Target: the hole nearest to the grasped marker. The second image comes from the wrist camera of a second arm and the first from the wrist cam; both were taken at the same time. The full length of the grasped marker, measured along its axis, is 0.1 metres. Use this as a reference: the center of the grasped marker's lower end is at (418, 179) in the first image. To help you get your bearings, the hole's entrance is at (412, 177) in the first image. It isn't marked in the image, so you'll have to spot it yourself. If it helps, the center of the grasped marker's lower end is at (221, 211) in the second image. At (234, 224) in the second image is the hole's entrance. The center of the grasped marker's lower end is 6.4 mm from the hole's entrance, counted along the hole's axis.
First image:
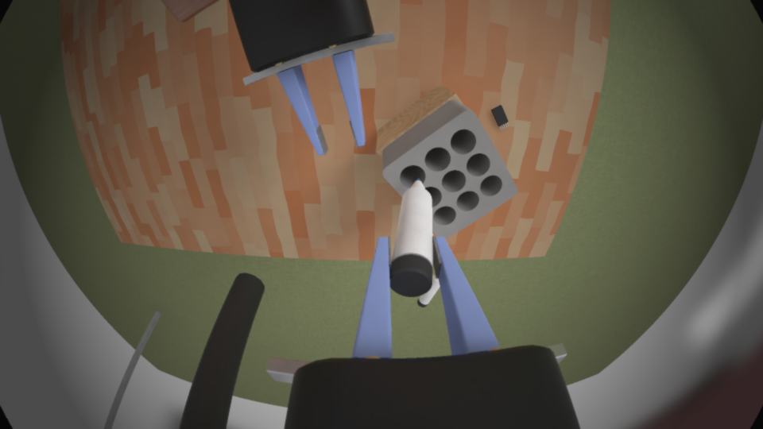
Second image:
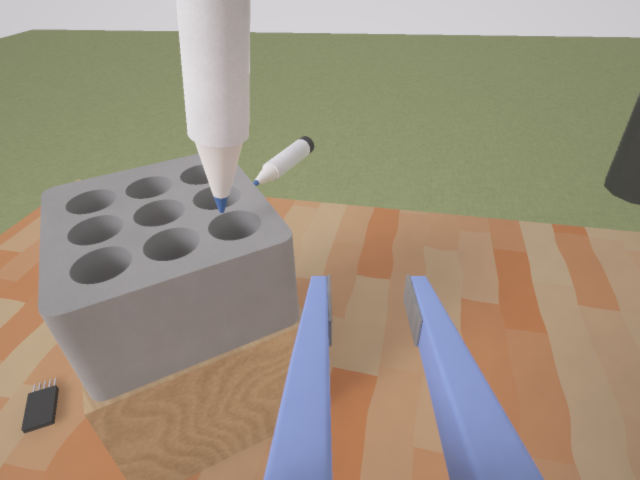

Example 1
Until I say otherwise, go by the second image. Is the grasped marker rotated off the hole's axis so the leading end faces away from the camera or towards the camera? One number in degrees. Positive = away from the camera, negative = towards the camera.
4

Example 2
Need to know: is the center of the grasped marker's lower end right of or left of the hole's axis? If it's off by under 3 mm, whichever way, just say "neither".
Left

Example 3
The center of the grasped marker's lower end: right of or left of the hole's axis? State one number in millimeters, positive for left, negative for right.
4

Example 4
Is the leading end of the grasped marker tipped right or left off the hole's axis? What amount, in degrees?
Left, 7°

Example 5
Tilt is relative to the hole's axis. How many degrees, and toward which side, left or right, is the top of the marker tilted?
7 degrees, right

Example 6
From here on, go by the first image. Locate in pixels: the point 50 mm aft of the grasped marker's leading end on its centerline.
(415, 217)

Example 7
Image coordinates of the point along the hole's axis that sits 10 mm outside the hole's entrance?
(414, 183)

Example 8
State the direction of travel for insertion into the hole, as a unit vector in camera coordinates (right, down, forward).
[0.00, -0.57, 0.82]

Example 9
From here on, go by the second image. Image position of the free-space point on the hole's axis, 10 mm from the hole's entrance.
(230, 201)

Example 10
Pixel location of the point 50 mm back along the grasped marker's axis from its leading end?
(216, 69)

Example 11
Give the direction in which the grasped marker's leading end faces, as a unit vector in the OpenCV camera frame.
[-0.11, 0.77, 0.62]

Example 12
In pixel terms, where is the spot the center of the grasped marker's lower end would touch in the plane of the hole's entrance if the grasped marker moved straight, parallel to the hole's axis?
(224, 226)

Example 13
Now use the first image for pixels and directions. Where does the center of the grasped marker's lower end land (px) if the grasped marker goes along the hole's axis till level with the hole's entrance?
(417, 175)

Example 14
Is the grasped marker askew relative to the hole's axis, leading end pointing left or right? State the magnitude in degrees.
Right, 8°

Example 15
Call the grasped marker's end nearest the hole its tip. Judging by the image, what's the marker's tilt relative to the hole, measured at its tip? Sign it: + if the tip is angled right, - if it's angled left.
8°
